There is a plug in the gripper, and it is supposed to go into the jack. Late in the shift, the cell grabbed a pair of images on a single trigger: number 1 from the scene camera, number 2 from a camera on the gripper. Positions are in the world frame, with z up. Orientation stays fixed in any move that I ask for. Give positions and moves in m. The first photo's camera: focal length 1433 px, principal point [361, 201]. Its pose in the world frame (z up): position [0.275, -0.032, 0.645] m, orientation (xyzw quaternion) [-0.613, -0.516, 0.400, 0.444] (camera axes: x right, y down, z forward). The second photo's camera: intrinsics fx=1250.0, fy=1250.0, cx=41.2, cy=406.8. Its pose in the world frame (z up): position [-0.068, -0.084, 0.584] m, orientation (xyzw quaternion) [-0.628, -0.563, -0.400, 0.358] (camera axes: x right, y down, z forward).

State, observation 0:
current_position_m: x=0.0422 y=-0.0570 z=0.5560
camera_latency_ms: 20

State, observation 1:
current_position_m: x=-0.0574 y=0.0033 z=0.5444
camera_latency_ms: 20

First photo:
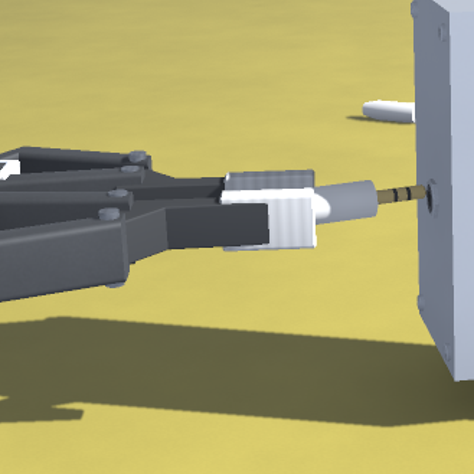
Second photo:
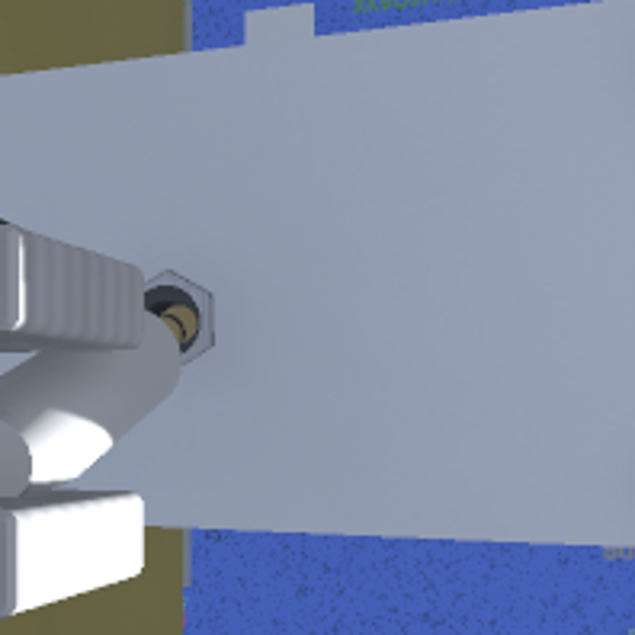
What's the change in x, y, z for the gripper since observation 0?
x=-0.0996 y=0.0603 z=-0.0116
